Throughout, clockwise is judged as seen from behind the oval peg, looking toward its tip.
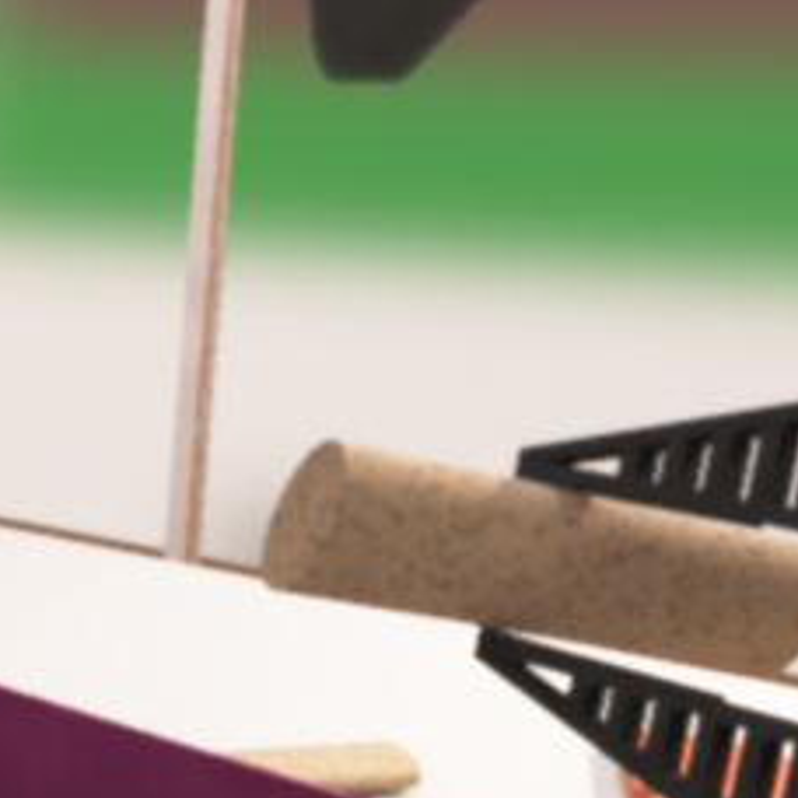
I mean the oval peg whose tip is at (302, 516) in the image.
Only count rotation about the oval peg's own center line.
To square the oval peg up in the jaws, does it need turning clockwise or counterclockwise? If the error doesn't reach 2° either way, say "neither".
clockwise

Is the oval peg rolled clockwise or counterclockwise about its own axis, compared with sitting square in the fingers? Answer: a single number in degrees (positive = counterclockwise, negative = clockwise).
24
